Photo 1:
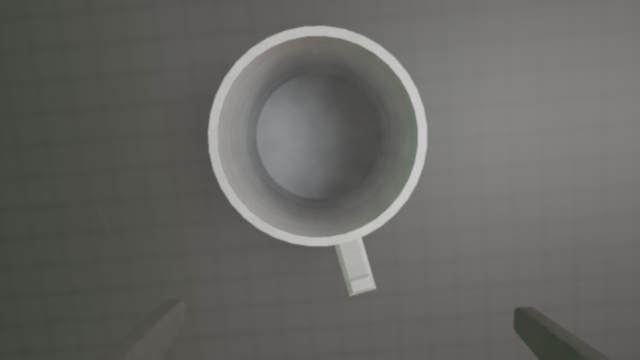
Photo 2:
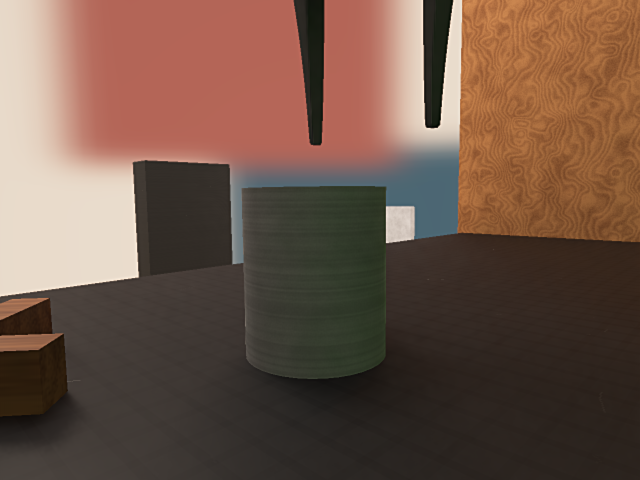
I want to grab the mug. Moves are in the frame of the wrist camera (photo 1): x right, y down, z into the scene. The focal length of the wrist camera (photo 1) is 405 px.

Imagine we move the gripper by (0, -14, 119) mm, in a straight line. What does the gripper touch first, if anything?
Nothing

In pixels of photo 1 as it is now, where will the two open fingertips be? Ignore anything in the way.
(250, 225) and (421, 229)

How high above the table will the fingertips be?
13 mm
